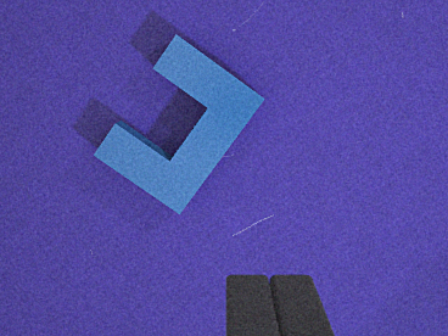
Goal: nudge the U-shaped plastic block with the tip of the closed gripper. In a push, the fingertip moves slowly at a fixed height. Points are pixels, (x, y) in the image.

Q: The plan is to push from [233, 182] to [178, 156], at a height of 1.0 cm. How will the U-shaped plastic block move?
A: It slides, and turns clockwise by about 25° (seen from above).
